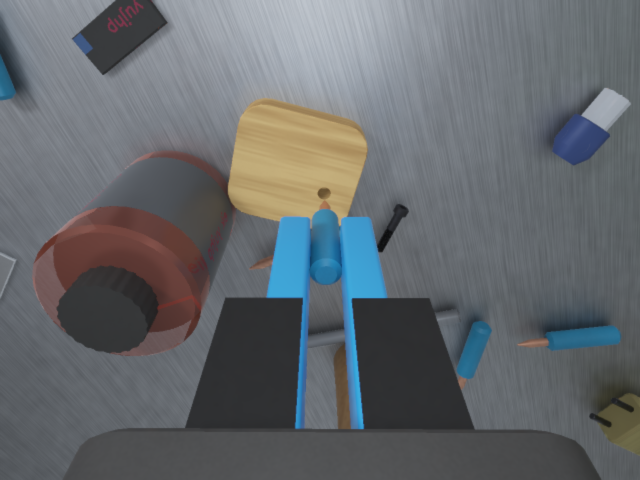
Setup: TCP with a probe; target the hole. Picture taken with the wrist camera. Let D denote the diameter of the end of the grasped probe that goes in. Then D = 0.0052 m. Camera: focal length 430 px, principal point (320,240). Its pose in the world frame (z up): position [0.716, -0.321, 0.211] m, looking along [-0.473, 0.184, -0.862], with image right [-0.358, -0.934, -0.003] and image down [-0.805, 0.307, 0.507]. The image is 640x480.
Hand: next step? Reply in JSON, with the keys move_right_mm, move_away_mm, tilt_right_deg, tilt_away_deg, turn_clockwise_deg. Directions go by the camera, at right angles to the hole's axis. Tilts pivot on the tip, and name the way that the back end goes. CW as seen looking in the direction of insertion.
{"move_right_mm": -0.2, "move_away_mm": -0.1, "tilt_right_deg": 0, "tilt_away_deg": 0, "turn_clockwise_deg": 0}

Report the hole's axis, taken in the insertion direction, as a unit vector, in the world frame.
[0.00, 0.00, -1.00]

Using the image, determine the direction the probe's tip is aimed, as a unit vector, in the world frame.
[0.00, 0.00, -1.00]

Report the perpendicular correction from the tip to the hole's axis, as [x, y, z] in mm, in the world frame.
[0.1, 0.2, 0.0]

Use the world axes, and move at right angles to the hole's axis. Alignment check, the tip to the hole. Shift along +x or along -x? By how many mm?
+x, 0.1 mm

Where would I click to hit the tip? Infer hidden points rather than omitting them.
(324,200)

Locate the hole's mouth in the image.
(324,193)

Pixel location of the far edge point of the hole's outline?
(324,199)

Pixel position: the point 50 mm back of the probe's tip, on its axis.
(325,256)

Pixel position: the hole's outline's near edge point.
(324,187)

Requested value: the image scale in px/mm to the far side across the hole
1.8

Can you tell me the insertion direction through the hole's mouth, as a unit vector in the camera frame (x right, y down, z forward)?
[0.00, -0.51, 0.86]

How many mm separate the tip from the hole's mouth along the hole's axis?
8.5 mm

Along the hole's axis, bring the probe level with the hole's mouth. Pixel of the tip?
(324,193)
